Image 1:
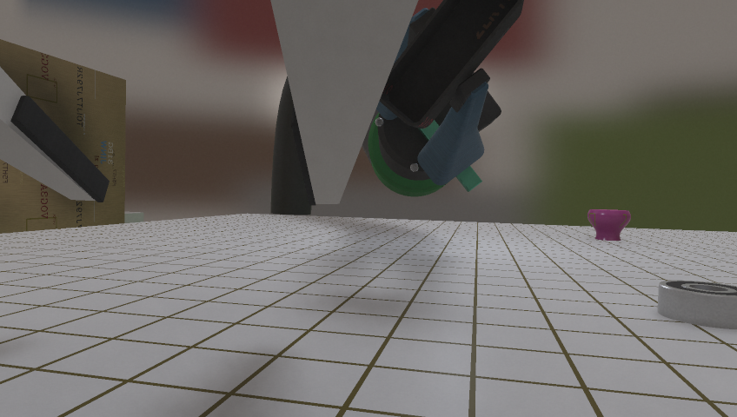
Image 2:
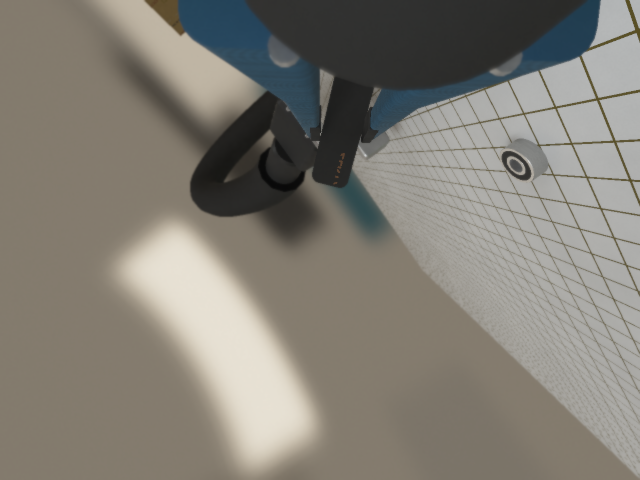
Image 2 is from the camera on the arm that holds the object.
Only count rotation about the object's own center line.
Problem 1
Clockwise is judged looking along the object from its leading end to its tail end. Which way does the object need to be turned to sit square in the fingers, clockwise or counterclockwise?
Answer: clockwise
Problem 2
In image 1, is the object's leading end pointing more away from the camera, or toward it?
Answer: toward
